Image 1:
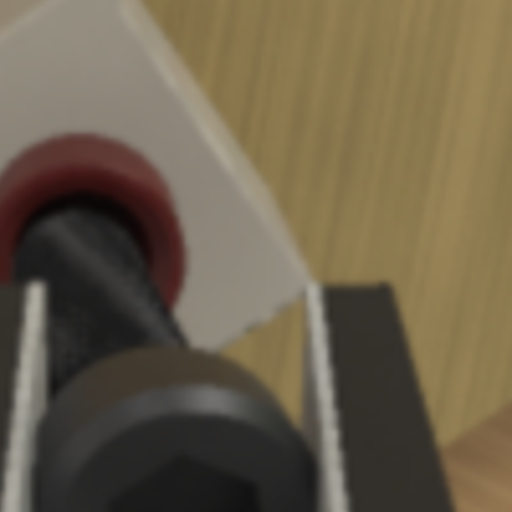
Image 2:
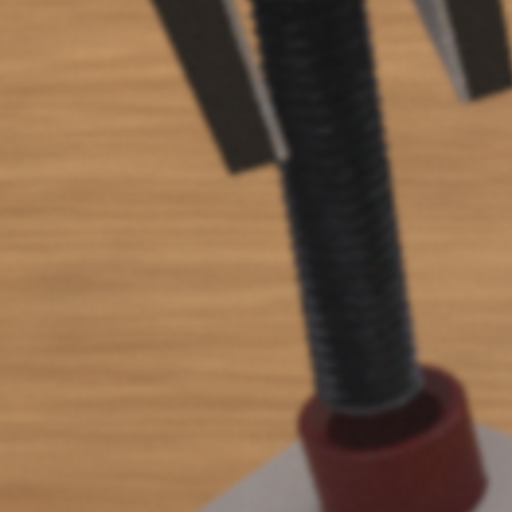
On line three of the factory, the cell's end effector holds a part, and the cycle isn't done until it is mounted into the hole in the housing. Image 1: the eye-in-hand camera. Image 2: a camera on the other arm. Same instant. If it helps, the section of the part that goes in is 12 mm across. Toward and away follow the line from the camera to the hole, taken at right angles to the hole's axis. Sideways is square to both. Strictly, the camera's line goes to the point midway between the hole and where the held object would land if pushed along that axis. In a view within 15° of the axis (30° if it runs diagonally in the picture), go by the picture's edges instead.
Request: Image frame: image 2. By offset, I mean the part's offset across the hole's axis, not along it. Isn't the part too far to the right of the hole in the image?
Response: No
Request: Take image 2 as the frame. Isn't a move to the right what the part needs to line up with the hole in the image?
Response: Yes
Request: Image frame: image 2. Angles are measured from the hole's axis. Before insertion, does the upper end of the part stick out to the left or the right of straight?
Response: right
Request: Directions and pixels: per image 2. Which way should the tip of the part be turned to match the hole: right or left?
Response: Right
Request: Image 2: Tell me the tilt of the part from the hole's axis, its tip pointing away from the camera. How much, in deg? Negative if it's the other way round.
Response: 0
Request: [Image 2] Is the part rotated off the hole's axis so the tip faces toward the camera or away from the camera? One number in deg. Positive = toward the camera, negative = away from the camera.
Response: 0
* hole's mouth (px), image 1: [82, 263]
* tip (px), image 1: [74, 273]
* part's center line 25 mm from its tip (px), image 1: [110, 358]
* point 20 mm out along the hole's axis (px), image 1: [88, 327]
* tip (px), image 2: [369, 389]
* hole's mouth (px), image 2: [381, 406]
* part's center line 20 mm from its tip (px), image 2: [344, 232]
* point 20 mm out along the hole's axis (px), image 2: [339, 255]
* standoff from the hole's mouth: 3 mm
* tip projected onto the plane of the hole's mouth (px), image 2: [374, 409]
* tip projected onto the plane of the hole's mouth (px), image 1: [74, 265]
